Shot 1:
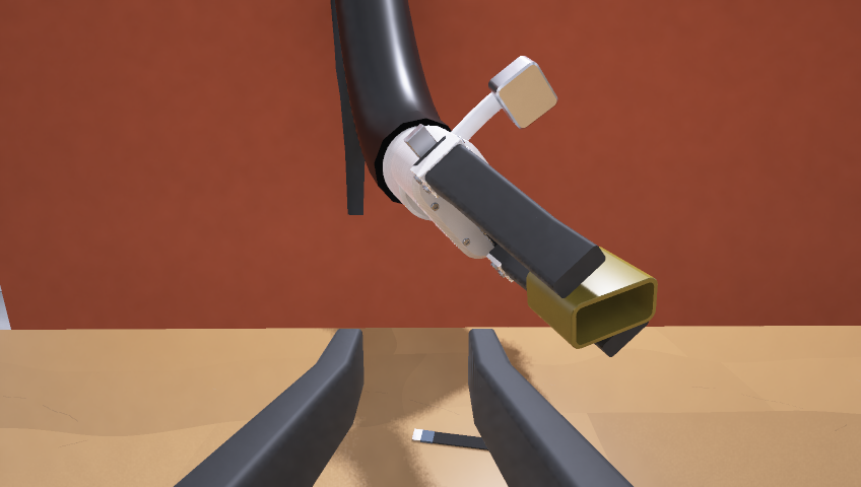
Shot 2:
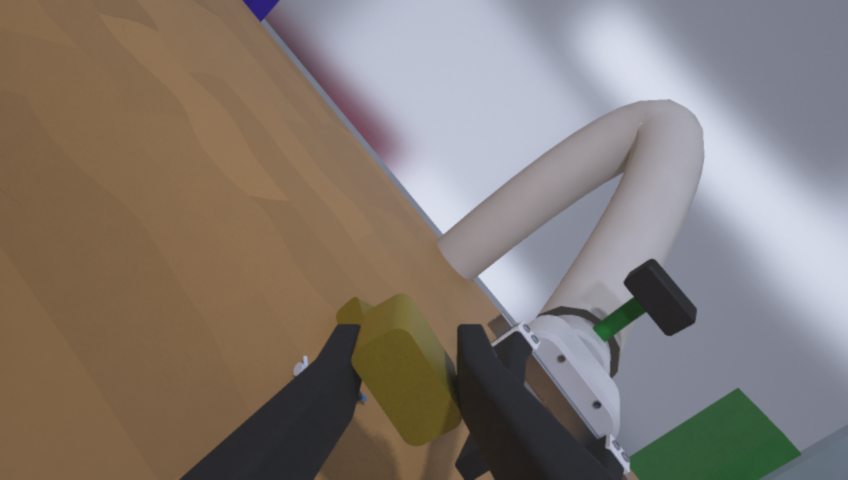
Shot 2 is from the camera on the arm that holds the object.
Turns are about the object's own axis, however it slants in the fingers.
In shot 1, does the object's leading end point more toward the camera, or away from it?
Toward
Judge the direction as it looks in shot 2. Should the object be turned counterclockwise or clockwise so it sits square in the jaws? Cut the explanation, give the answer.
Clockwise
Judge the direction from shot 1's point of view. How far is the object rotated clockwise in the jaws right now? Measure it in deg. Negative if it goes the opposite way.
31
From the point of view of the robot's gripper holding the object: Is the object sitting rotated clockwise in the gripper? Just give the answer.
No
